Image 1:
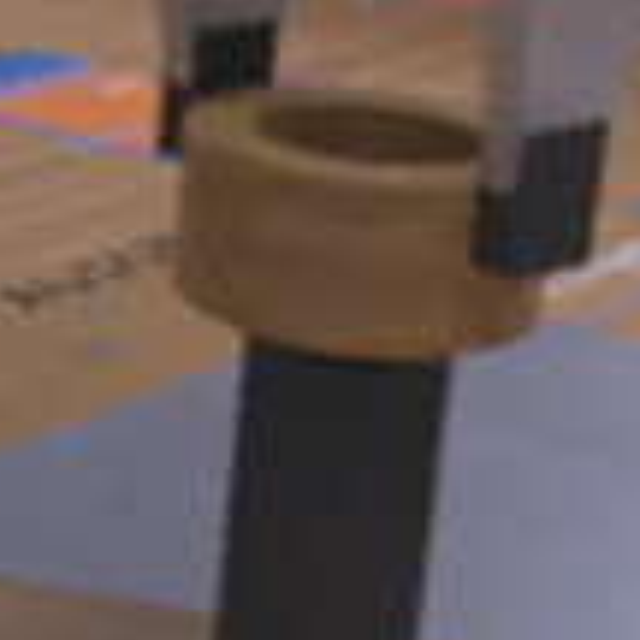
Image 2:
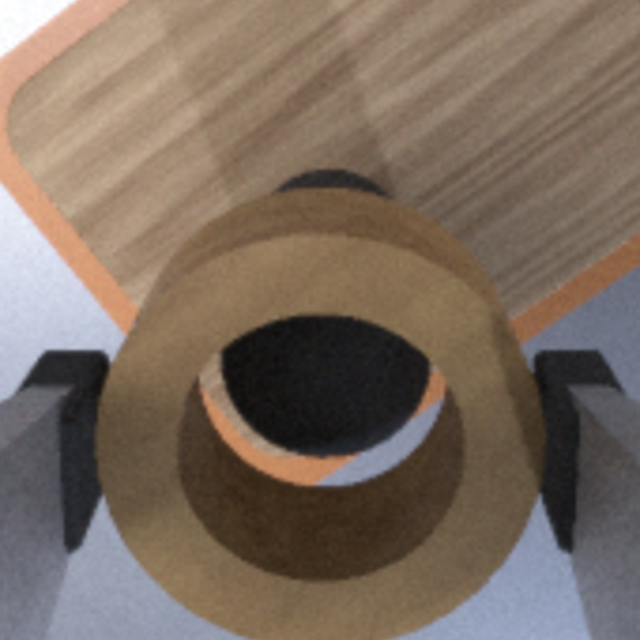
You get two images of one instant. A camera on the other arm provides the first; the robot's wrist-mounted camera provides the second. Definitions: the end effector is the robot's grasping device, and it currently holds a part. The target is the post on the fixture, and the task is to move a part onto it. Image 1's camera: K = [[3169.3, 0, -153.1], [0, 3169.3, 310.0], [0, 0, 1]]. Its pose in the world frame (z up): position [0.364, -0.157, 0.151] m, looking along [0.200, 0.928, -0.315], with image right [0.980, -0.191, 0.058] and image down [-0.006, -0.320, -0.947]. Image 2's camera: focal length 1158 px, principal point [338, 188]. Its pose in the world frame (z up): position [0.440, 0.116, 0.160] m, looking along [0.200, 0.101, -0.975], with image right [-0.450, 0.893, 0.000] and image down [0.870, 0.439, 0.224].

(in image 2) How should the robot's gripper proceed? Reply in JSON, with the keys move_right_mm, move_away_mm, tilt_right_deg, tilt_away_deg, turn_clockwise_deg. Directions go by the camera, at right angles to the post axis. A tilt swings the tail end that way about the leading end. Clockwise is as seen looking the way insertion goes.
{"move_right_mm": 0.2, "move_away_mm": 0.3, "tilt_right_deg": 0, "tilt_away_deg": 0, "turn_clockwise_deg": 0}

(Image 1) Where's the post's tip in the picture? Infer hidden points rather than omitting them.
[350, 333]

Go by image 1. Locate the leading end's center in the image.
[354, 297]

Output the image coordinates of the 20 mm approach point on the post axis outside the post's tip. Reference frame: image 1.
[371, 145]

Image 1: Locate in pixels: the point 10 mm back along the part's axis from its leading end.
[364, 203]

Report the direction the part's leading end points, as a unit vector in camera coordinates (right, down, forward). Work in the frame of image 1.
[-0.06, 0.95, 0.31]

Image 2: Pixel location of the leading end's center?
[323, 373]

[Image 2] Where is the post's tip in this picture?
[326, 360]

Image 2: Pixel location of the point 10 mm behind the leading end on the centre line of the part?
[321, 415]

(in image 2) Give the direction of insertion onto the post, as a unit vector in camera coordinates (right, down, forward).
[0.00, -0.22, 0.97]

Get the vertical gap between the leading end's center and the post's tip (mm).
4.0 mm

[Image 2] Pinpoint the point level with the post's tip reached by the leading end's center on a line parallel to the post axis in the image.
[323, 357]

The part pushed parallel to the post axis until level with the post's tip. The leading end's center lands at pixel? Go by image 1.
[349, 334]
